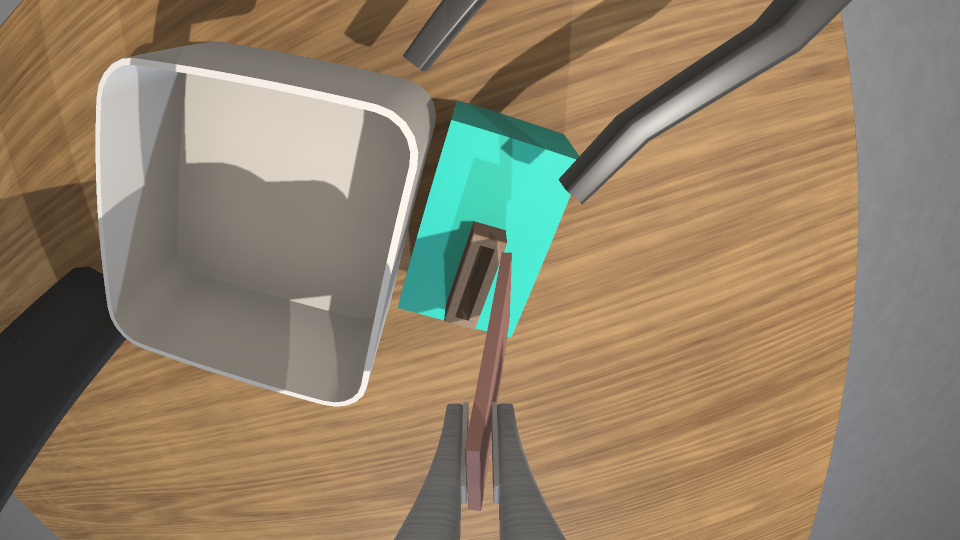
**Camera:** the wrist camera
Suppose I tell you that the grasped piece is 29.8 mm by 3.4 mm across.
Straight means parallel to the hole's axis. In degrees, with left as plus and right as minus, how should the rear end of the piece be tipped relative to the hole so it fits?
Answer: -8°

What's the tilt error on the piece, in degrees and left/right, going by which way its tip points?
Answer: 8° right

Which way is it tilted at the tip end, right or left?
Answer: right

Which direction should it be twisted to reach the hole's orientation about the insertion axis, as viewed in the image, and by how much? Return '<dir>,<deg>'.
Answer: clockwise,17

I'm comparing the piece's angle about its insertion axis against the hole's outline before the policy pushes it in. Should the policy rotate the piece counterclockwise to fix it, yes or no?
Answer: No.

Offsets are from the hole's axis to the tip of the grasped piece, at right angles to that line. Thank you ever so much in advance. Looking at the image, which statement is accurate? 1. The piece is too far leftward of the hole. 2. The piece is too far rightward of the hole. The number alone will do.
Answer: 2

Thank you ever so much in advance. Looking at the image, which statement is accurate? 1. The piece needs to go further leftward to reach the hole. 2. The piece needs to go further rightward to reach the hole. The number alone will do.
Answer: 1

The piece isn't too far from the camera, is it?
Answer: No, it isn't.

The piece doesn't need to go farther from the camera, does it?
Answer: Yes, it does.

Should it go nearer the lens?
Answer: No

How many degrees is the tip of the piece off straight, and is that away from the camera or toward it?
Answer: 7°, toward the camera

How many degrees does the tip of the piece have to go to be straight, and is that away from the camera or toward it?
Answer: 7°, away from the camera
